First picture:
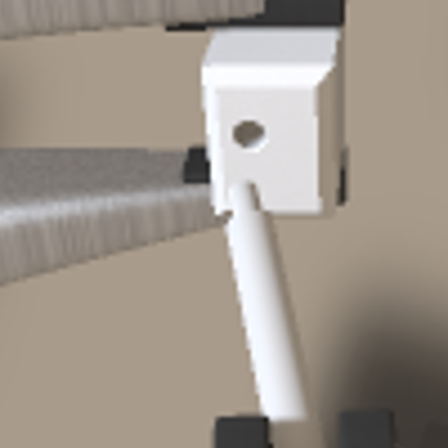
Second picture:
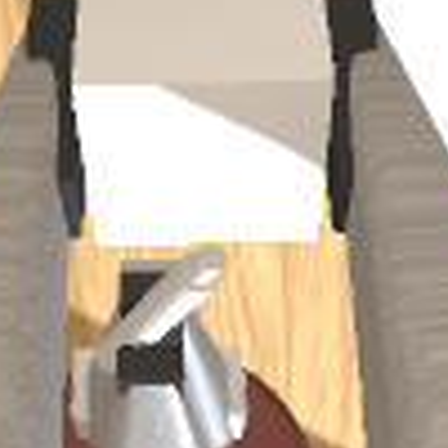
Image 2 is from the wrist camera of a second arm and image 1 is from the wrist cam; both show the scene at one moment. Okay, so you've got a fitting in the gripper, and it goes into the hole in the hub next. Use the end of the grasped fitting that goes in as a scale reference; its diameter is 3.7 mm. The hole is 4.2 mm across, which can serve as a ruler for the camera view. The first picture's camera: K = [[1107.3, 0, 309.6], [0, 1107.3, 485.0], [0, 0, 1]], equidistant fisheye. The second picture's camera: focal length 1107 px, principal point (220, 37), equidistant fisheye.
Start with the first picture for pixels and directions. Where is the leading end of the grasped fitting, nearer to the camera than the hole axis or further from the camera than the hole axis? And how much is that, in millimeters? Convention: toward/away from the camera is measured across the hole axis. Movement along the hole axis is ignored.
1.5 mm further
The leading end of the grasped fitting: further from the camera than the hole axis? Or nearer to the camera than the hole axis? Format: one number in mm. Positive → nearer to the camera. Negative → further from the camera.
-1.5
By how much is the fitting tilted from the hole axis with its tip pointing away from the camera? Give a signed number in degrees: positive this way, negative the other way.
-13
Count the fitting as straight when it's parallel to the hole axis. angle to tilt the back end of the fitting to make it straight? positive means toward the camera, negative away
+13°
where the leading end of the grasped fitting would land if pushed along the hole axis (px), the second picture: (212, 203)
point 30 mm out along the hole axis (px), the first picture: (216, 263)
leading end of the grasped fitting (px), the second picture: (213, 257)
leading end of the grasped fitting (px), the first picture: (242, 190)
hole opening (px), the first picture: (249, 135)
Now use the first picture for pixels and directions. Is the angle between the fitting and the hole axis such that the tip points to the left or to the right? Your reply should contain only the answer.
left
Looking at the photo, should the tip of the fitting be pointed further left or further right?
It should be pointed further right.
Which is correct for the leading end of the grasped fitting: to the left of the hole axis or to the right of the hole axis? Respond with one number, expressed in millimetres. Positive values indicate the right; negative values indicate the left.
0.9
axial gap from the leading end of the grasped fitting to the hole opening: 11.4 mm
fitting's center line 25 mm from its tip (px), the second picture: (162, 307)
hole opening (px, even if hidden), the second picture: (227, 206)
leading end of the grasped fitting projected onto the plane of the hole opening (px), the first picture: (253, 146)
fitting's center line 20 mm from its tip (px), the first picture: (269, 316)
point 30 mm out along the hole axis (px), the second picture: (227, 333)
